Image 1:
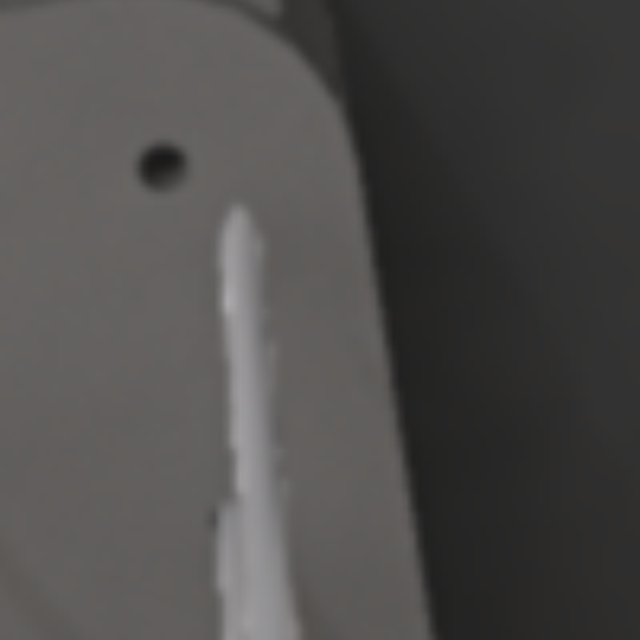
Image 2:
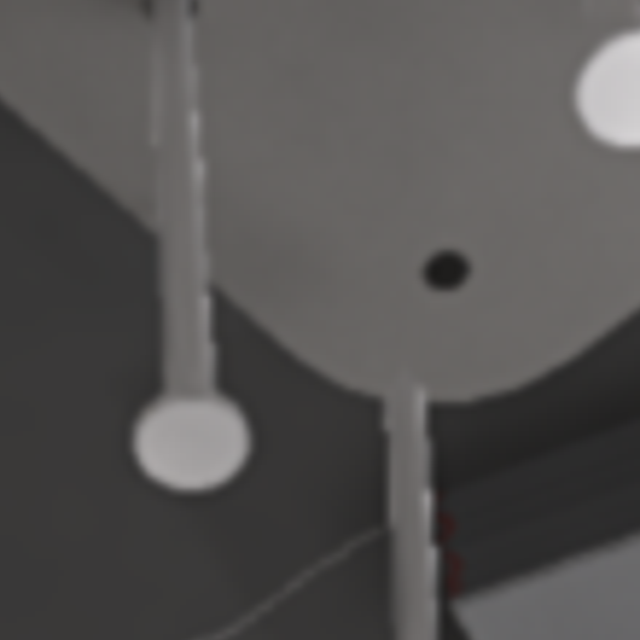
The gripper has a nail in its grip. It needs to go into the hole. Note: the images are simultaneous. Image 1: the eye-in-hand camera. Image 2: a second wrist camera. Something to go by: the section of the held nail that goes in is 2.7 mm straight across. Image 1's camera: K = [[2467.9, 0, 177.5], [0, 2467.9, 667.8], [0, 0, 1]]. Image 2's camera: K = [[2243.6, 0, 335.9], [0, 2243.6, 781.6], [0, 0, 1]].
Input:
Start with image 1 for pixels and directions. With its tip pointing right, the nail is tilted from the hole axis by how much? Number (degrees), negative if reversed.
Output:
0

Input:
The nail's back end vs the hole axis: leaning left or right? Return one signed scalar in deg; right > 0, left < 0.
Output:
0

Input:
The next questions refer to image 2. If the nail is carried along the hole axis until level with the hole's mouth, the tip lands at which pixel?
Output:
(394, 308)

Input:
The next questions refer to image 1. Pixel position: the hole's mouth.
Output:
(163, 168)

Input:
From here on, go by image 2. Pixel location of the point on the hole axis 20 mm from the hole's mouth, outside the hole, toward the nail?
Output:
(477, 432)

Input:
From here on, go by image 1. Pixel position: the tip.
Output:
(237, 206)

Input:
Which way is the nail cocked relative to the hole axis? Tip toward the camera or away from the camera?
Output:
toward

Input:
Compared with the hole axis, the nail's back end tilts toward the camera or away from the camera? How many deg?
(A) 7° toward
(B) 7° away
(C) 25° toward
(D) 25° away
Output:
B

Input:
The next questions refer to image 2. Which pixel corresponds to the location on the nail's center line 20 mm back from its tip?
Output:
(410, 518)

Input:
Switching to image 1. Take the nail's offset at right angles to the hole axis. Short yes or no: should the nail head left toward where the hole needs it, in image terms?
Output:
Yes

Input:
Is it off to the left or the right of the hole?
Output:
right

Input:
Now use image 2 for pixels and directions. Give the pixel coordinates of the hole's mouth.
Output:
(446, 271)

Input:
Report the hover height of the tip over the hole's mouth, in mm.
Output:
7.8

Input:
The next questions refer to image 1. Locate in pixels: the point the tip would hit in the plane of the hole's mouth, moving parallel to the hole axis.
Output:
(234, 158)

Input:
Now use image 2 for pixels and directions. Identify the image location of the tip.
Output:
(404, 368)

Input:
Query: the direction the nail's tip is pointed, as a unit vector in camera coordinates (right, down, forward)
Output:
[0.00, -0.65, 0.76]

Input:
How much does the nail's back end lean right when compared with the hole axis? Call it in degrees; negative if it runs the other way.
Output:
-3

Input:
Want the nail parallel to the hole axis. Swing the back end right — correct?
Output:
yes
